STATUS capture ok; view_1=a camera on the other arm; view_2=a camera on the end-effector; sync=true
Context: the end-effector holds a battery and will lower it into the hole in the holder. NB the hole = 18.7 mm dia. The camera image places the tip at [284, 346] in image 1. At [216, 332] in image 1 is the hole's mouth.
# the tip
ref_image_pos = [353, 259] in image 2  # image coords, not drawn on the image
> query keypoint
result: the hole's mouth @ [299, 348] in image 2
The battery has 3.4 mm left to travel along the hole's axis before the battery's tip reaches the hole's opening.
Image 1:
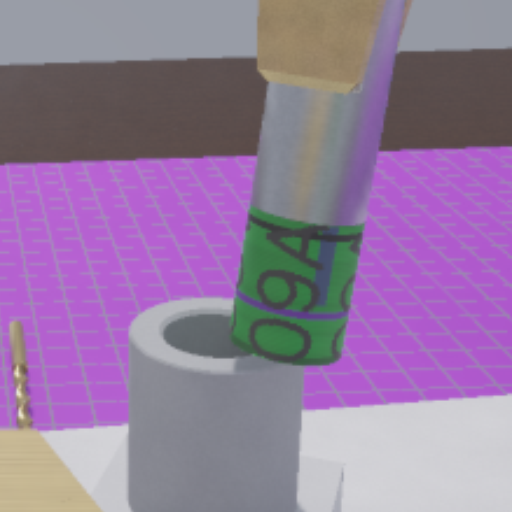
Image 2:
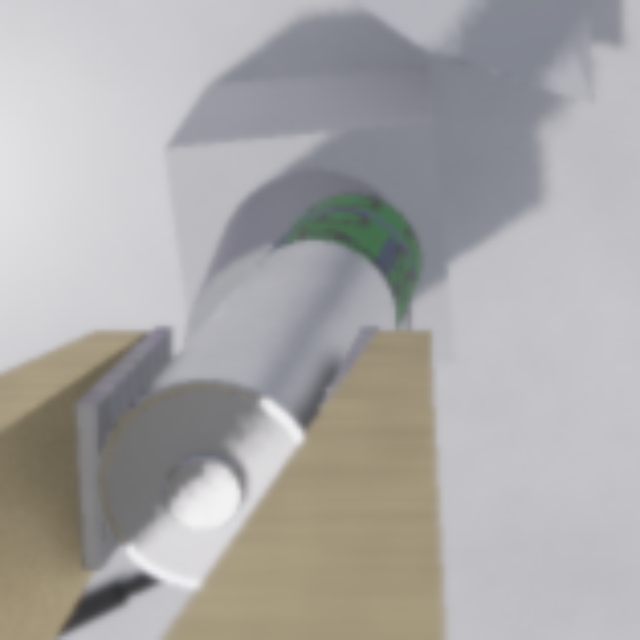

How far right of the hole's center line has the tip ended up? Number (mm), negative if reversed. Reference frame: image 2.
5.5
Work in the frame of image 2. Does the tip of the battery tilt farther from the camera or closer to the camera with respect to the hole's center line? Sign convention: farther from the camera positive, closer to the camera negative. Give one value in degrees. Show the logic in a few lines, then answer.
If it were straight, the battery would be seen about 21° from end-on
It's seen about 19° from end-on
Its tail end leans 21 - 19 = 2° closer to the camera, so its tip points farther from the camera
Answer: 2
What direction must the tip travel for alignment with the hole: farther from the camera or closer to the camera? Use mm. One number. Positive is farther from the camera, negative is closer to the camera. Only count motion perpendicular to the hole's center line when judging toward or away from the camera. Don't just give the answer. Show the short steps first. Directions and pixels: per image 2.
Image 2: tip at [353, 259], hole at [299, 348]
Image 1: tip at [284, 346], hole at [216, 332]
Let g be the gap along the axis, d the offset away from image 2's camera, and s the offset to the right in image 2
s ≈ 5.5 mm
In image 2 it looks -12.2 mm out along the axis: 0.42 g + 0.91 d - 0.03 s = -12.2
In image 1 it looks -1.7 mm out along the axis: 0.9 g + 0.18 d - 0.39 s = -1.7
Solving: g = 3.5 mm, d = -14.8 mm
Answer: 14.8
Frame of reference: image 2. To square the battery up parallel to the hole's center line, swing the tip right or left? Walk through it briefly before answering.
Tip at [353, 259]
50 mm back along its center line: [255, 412]
If it were straight, that would be at [334, 448]
The difference has a component of 84.1 px left
At about 10.82 px/mm, that's 84.1 / 10.82 = 7.8 mm
Its tail end leans asin(7.8 / 50) = 9° that way, so its tip points right
Answer: left
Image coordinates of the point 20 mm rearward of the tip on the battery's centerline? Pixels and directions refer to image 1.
[303, 230]
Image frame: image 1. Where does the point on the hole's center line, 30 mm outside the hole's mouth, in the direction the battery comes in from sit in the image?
[221, 170]
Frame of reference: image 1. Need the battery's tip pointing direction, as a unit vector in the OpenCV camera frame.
[-0.11, 0.97, 0.20]
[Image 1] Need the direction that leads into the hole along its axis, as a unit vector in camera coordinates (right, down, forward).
[0.02, 0.96, 0.29]
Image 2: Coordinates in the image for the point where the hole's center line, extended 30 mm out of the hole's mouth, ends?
[278, 460]
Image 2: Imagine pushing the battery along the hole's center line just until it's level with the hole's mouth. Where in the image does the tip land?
[354, 250]
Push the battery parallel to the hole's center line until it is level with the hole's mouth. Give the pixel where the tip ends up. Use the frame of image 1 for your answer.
[283, 365]
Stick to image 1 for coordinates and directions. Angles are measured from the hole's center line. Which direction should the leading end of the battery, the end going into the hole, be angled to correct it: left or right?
right
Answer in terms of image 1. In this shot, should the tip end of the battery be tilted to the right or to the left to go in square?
It should be tilted to the right.
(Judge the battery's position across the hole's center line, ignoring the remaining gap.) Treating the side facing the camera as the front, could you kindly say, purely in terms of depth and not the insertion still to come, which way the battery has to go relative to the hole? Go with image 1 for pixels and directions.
Toward the back
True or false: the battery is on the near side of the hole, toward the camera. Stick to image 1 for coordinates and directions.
True
